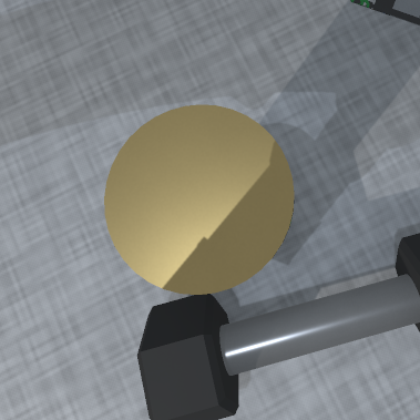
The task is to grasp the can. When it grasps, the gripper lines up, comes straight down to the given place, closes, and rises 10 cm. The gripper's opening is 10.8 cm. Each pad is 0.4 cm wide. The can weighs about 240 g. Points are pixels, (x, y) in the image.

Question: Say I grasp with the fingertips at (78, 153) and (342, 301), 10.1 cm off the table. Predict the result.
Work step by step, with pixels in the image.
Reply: Way in: clear.
The fingers overlap it by 3.3 cm from their tips.
Width at the pads: 5.1 cm
Once gripped, the pads press on it about 5° from head-on.
Weight: about 240 g
Center of mass: (232, 207), 0.9 cm horizontally from the middle of where it's gripped
The pads can hold that.
Answer: It's held firmly, and lifts cleanly.
